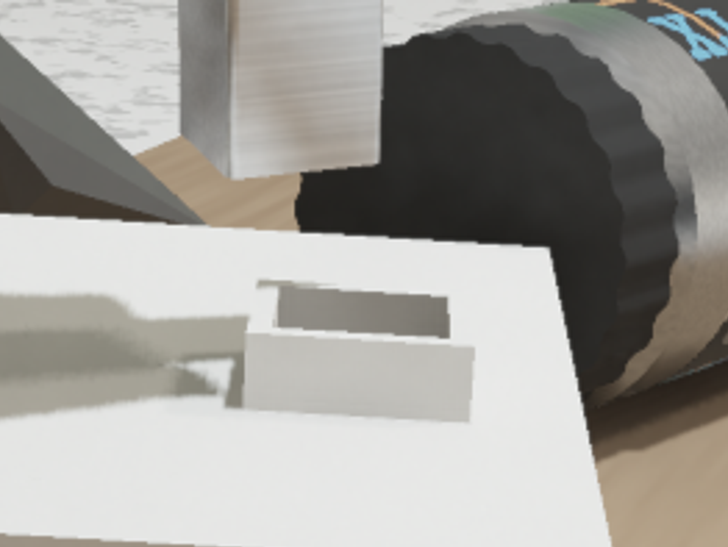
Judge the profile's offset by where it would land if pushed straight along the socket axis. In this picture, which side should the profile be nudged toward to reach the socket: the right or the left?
It should be nudged toward the right.
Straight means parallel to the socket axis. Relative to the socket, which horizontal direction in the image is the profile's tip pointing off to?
Right
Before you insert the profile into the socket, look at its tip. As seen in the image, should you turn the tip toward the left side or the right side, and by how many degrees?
The left side, 2 degrees
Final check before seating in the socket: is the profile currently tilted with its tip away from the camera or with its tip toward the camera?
It is tilted with its tip 8° away from the camera.
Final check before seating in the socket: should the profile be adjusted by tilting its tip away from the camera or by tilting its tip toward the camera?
It should be adjusted by tilting its tip 8° toward the camera.
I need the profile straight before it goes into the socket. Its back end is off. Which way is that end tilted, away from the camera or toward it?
Toward the camera.
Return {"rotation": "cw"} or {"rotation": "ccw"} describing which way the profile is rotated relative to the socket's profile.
{"rotation": "ccw"}
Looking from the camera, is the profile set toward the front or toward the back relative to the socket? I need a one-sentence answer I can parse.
It is set toward the back.
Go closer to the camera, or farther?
Closer.
